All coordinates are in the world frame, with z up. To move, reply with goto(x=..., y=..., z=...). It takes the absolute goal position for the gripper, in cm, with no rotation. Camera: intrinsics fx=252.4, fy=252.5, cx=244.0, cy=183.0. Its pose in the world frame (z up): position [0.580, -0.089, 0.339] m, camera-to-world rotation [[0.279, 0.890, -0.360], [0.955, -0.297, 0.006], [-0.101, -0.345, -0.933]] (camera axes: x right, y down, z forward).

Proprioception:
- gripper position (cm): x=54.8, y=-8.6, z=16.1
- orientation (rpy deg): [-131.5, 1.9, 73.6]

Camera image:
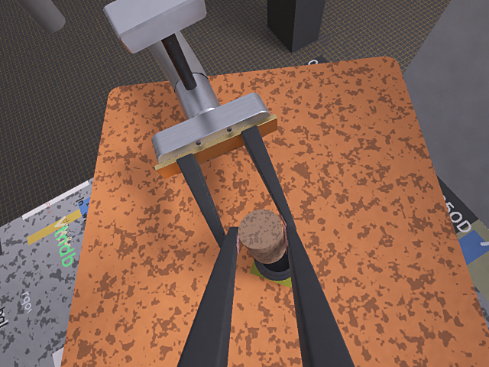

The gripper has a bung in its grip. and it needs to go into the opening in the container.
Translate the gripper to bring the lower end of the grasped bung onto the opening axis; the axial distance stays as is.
goto(x=55.3, y=-8.0, z=16.1)
